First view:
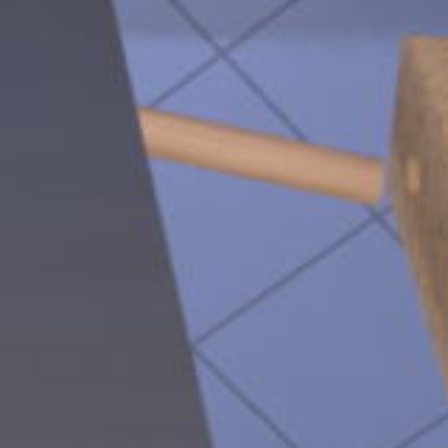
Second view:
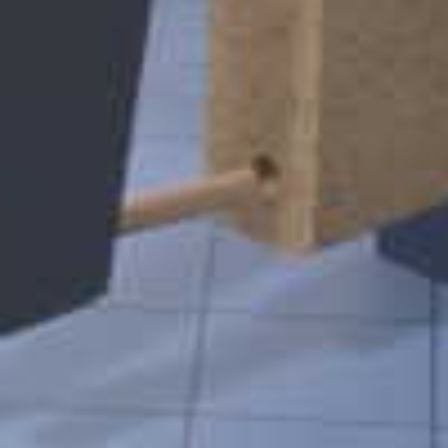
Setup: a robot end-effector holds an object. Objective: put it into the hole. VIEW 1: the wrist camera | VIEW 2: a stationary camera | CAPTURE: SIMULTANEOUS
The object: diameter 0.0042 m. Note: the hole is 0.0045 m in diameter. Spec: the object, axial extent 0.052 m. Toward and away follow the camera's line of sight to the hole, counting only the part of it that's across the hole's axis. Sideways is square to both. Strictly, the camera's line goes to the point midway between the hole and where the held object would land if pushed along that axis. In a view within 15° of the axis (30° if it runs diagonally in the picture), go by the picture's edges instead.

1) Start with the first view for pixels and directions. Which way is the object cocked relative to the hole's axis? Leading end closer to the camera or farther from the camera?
farther
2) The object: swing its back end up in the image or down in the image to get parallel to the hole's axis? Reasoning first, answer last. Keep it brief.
Leading end at (376, 182)
20 mm back along its center line: (164, 135)
If it were straight, that would be at (157, 174)
The difference has a component of 38.9 px up in the image
At about 11.75 px/mm, that's 38.9 / 11.75 = 3.3 mm
Its back end leans asin(3.3 / 20) = 9° that way, so its leading end points down in the image
Answer: down
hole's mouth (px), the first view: (413, 177)
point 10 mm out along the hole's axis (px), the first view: (303, 173)
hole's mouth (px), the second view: (265, 174)
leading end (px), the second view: (250, 186)
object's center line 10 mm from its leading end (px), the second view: (177, 204)
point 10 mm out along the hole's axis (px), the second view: (203, 197)
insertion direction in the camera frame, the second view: [0.82, -0.28, 0.49]
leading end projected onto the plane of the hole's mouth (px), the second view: (270, 178)
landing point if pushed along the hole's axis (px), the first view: (411, 183)
